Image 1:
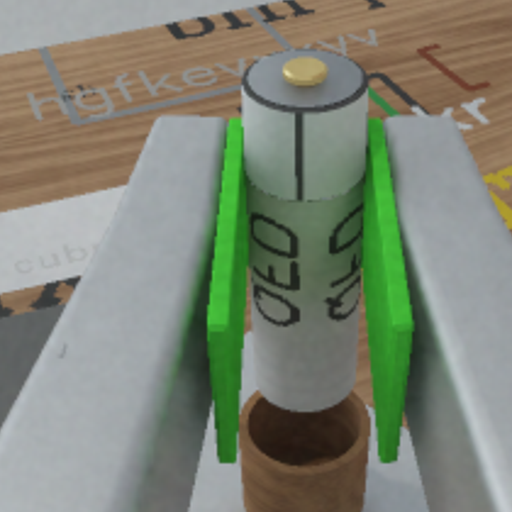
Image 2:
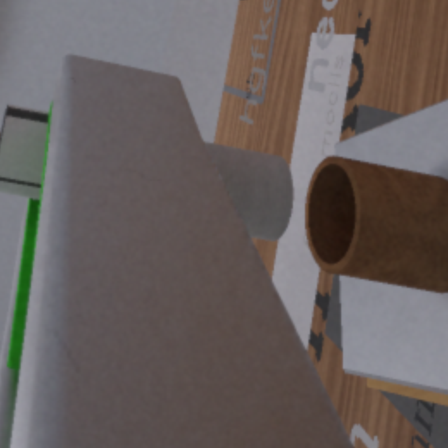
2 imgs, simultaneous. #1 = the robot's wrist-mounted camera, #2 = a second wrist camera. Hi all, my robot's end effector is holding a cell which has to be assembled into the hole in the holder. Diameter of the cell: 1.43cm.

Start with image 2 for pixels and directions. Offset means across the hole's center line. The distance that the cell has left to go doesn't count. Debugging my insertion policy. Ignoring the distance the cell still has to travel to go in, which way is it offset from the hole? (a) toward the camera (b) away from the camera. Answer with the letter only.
b

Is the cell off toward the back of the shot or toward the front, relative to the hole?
Toward the back

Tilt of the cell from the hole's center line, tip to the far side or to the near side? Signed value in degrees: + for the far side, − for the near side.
0

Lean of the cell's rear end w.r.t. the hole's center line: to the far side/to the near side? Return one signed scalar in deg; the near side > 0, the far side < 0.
0

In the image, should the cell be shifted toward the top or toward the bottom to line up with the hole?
Toward the bottom

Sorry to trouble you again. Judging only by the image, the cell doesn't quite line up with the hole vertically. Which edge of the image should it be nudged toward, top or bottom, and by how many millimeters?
Bottom, 0.7 mm
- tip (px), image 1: (305, 376)
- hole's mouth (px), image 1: (304, 423)
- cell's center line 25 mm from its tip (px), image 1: (305, 246)
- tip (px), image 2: (276, 197)
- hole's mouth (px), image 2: (330, 212)
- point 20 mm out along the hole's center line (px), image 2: (221, 191)
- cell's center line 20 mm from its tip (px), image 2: (167, 177)
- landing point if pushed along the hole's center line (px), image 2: (328, 207)
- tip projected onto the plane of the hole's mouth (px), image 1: (304, 417)
